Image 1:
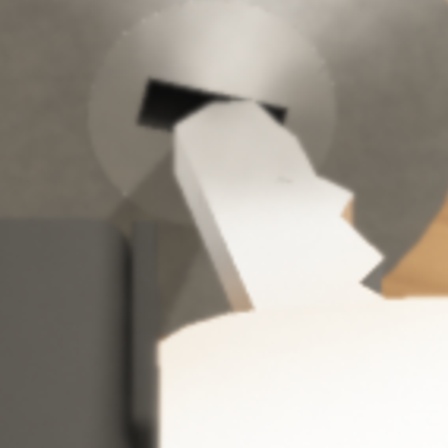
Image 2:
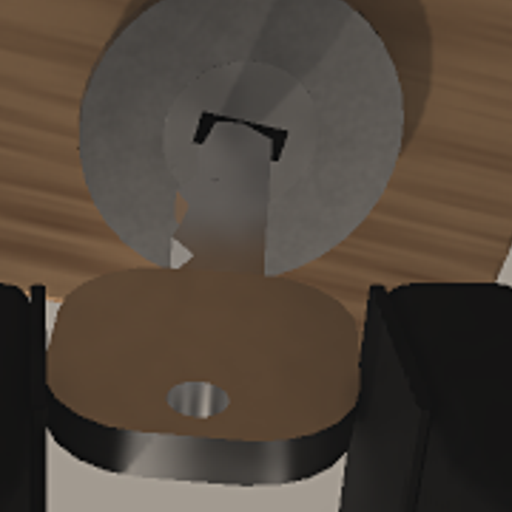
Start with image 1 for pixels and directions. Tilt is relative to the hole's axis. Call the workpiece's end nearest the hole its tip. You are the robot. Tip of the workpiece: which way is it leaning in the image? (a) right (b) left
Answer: b
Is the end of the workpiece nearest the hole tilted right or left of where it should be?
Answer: left
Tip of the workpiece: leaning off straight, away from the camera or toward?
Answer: Away
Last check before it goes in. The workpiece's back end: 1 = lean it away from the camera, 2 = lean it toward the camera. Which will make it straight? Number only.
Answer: 1
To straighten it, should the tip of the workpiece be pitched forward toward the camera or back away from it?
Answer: The tip should be pitched forward toward the camera.
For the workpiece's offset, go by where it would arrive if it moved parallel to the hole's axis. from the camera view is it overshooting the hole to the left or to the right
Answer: to the right
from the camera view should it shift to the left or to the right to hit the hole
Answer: to the left
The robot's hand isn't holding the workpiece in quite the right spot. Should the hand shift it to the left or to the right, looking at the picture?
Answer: It should shift it to the left.
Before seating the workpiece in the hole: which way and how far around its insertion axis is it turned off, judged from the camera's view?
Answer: counterclockwise 13°
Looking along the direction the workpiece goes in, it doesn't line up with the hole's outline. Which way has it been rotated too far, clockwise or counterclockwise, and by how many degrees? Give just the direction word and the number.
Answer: counterclockwise 13
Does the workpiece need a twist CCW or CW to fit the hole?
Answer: It needs a 13° twist CW.
